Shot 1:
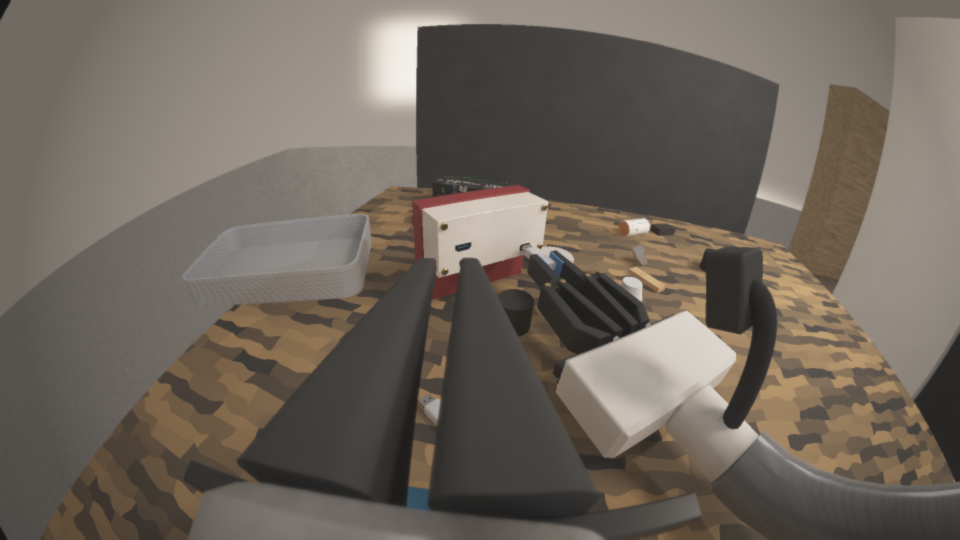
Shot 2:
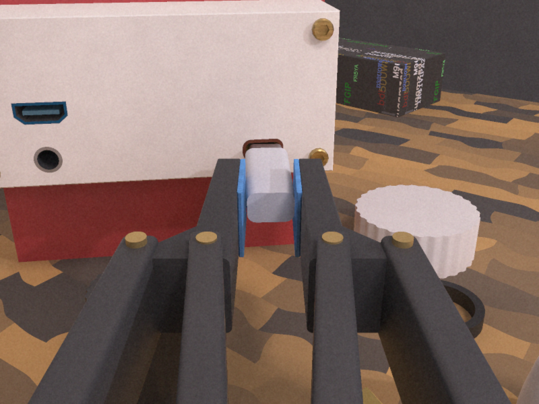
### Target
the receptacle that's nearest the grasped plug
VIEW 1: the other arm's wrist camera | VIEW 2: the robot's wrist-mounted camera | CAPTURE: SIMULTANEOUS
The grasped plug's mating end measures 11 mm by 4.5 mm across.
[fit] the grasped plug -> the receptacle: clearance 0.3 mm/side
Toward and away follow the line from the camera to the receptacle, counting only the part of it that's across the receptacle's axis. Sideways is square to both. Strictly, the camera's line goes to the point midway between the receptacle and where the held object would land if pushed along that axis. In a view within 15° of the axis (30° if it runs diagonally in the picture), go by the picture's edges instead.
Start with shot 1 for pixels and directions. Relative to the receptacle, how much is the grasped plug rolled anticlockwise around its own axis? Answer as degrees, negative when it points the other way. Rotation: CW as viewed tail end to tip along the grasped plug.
0.0
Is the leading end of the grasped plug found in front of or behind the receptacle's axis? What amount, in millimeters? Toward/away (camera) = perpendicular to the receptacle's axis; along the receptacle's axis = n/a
Behind, 1 mm
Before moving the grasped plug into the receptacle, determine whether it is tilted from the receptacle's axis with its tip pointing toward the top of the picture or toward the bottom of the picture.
Up
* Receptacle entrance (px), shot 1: (524, 246)
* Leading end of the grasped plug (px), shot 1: (525, 246)
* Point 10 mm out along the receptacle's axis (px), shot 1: (531, 250)
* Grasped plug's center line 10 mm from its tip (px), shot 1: (531, 251)
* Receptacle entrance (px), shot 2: (263, 149)
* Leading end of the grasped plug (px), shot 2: (265, 150)
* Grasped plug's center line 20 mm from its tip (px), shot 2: (267, 174)
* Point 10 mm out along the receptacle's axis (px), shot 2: (266, 160)
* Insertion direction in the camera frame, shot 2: [-0.13, -0.41, 0.90]
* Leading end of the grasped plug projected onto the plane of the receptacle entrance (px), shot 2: (265, 149)
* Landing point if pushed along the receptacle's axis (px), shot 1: (525, 246)
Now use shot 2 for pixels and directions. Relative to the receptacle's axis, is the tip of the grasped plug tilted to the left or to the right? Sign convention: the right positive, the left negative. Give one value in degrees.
+5.6
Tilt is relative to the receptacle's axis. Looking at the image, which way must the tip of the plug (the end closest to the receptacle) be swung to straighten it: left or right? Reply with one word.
left
